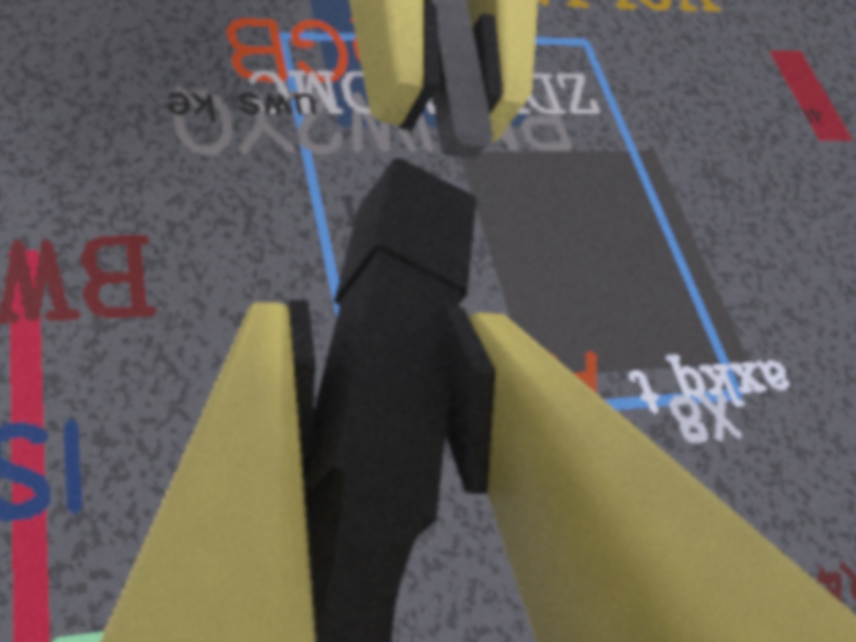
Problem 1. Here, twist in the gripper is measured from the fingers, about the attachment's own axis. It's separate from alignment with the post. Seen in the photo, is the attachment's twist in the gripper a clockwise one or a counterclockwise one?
It's a clockwise twist.
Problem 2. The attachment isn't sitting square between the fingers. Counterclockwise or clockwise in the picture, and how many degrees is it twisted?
Clockwise, 22°
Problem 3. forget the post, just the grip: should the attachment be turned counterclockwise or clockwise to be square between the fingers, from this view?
counterclockwise
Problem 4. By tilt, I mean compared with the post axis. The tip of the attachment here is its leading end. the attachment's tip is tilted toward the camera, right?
no
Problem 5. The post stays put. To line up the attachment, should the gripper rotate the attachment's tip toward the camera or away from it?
Rotate the tip 24° toward the camera.
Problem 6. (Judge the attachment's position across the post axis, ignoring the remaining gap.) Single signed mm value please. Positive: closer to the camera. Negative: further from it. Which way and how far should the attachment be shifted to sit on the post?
-2.8
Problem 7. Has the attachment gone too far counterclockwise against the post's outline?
No
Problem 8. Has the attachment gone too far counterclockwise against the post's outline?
No
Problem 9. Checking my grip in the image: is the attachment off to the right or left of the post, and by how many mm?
Left, 7.8 mm
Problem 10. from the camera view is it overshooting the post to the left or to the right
to the left
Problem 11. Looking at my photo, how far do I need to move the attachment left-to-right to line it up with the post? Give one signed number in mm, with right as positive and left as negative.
+7.8 mm
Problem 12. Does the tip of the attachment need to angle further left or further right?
Further left
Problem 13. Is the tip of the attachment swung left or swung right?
It's swung right.
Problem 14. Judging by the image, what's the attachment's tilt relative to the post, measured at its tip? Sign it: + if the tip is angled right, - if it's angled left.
10°
